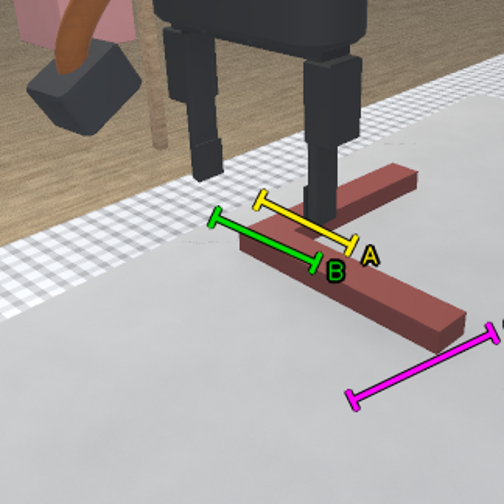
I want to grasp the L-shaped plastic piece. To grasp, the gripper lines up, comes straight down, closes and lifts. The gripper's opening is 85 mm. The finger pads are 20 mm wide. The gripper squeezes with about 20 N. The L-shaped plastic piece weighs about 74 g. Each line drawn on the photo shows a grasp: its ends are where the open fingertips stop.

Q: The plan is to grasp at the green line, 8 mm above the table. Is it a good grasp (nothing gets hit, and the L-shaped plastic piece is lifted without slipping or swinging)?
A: No
